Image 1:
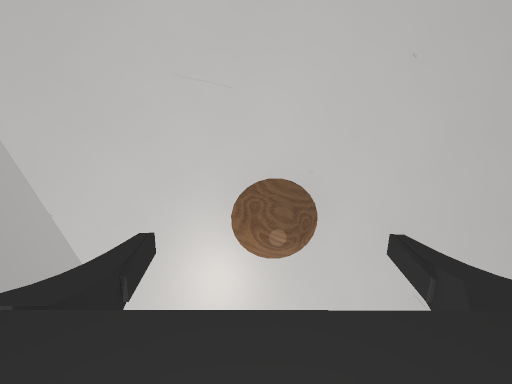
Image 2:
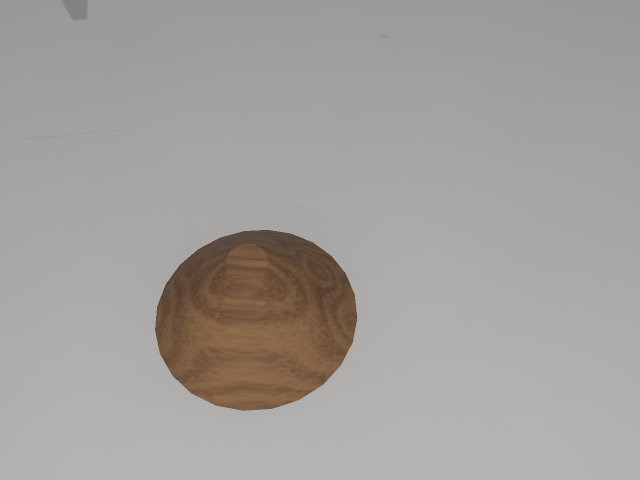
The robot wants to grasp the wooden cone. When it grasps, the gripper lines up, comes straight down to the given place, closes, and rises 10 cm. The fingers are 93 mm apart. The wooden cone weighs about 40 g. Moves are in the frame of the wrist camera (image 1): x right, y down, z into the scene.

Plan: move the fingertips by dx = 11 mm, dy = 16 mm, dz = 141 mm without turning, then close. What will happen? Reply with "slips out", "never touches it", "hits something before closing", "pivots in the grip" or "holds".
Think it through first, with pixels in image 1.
Open fingertips: (220, 236) and (333, 236)
Their height above the table: 23 mm
Way in: clear.
The fingers overlap it by 14 mm from their tips.
They meet a corner or a slope.
That's too steep for friction to hold.
Answer: slips out
